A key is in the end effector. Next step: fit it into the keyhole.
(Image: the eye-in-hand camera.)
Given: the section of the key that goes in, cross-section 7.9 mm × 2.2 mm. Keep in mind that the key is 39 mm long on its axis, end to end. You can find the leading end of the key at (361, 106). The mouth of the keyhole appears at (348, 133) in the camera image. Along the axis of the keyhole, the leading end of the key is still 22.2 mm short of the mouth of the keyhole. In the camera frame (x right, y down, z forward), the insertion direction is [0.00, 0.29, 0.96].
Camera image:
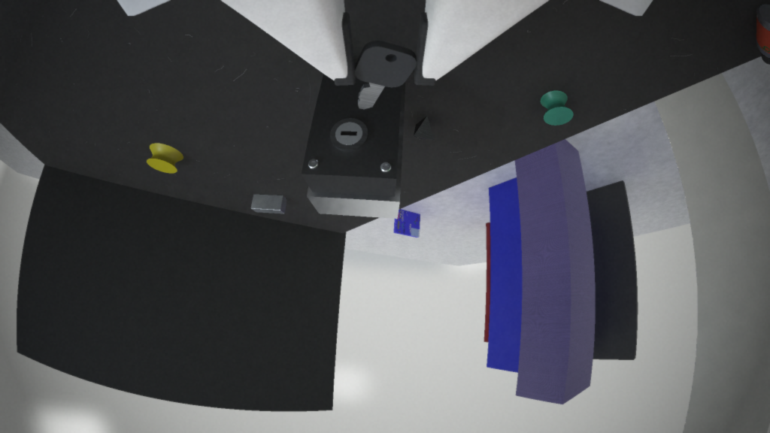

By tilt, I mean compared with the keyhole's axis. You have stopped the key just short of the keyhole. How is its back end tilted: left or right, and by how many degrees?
Right, 20°

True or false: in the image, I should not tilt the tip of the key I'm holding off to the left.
True

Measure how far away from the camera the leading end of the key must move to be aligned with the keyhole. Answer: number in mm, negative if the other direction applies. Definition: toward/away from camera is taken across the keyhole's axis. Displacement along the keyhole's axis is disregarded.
+1.7

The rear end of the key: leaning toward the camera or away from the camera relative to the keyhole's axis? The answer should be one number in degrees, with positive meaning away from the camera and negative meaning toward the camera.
-6

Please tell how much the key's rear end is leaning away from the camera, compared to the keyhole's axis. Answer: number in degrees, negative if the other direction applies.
-6

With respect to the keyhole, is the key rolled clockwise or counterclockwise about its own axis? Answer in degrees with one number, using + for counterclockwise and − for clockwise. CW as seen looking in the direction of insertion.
+4

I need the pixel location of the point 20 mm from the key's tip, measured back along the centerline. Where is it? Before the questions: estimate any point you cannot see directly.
(376, 79)

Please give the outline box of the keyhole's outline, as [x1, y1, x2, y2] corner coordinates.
[340, 131, 357, 135]

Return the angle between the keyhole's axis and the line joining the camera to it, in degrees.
34

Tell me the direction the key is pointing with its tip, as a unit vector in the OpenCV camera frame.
[-0.36, 0.23, 0.91]

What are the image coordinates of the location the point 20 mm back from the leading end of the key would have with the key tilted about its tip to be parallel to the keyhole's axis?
(358, 76)

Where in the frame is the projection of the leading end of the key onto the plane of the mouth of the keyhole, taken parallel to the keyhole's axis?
(364, 133)

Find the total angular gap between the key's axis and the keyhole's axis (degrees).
21
